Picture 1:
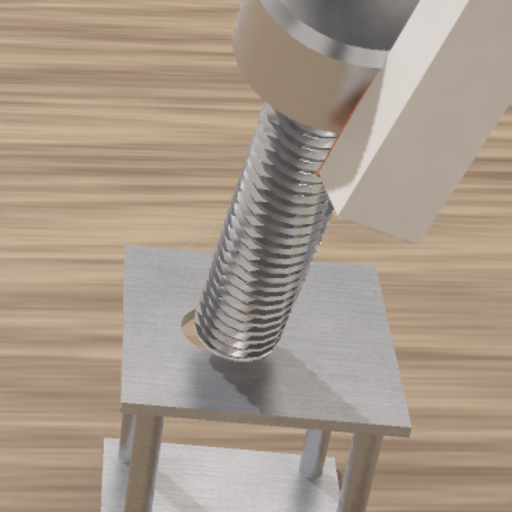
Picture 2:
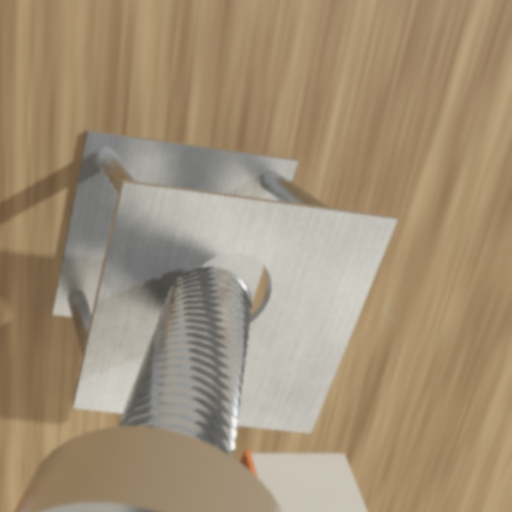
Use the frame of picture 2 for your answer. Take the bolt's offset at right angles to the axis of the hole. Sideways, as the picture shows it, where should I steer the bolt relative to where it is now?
Further right
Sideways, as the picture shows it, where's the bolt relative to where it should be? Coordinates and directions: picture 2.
Too far left
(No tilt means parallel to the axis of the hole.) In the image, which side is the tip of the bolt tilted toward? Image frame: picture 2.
Right
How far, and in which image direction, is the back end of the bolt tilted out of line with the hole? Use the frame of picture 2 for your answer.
22° to the left
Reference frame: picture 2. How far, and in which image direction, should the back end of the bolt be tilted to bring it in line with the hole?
22° to the right
